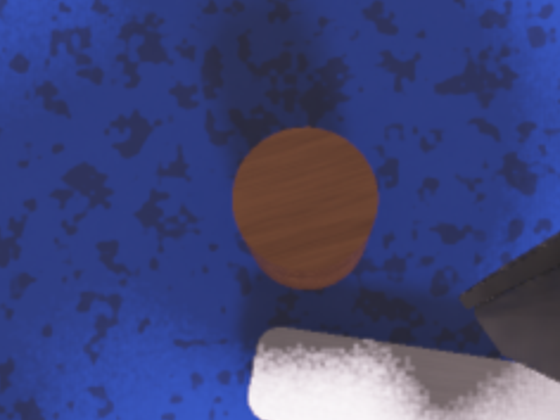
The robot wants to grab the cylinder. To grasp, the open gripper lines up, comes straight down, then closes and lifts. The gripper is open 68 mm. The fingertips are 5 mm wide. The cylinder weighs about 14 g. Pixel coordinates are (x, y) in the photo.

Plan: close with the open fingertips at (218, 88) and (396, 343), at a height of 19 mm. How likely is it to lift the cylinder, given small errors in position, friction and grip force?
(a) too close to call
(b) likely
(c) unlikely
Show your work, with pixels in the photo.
Way in: clear.
The fingers overlap it by 17 mm from their tips.
Width at the pads: 28 mm
Once gripped, the pads press on it head-on.
Weight: about 14 g
Center of mass: (306, 215), 0 mm horizontally from the middle of where it's gripped
The pads can hold that.
Answer: b
